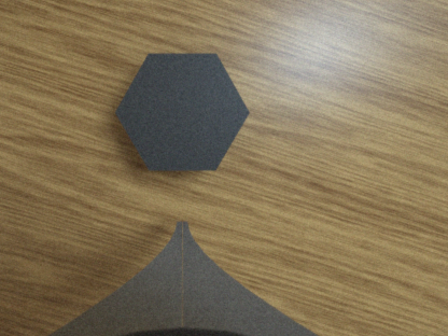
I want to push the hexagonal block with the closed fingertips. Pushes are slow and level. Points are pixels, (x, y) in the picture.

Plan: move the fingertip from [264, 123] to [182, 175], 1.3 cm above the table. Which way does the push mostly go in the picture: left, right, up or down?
left

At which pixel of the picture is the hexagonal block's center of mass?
[182, 113]

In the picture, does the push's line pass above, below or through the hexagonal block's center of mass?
Below it

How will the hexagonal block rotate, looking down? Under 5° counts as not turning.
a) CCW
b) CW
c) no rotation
b
